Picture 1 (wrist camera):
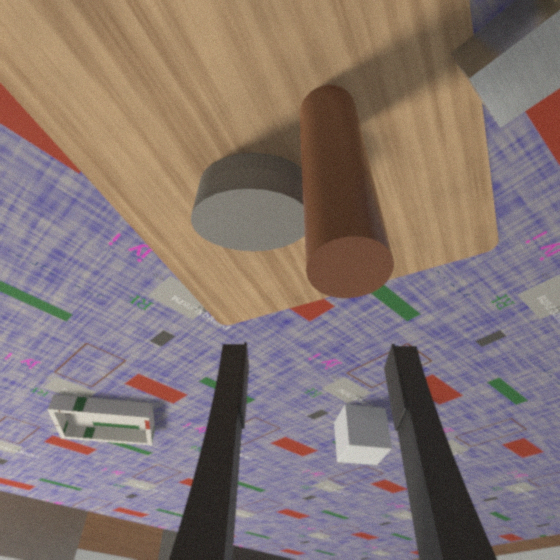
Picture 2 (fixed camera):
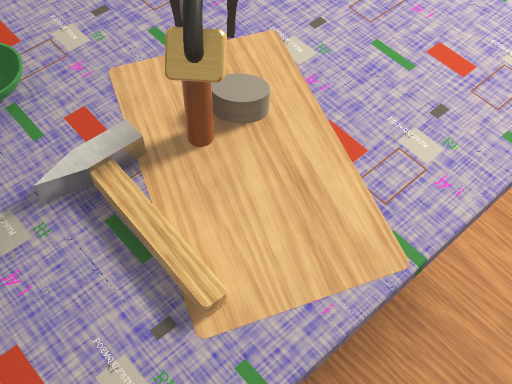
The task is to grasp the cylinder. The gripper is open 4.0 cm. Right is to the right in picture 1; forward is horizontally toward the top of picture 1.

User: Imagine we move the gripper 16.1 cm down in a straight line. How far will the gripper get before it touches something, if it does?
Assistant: About 3.6 cm
